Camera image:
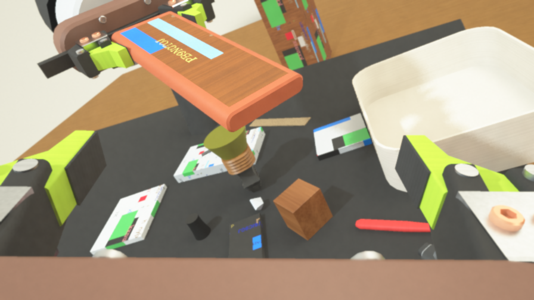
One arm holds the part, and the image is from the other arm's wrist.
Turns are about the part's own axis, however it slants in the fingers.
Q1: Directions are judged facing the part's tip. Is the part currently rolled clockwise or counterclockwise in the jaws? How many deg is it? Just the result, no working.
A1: 2° clockwise
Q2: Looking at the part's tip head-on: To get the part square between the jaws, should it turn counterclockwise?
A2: Yes
